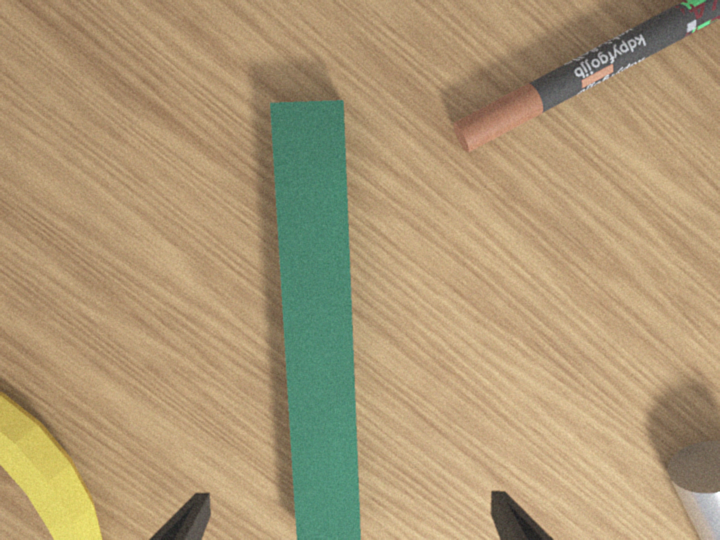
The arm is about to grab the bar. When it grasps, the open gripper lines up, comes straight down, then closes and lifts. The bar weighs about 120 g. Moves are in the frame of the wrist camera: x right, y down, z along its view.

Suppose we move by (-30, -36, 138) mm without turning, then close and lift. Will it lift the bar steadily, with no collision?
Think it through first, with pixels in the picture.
Open fingertips: (229, 312) and (365, 312)
Their height above the table: 13 mm
Way in: clear.
The fingers overlap it by 3 mm from their tips.
Width at the pads: 35 mm
Once gripped, the pads press on it about 5° from head-on.
Weight: about 120 g
Center of mass: (319, 332), 12 mm horizontally from the middle of where it's gripped
The pads can hold that.
Answer: Yes
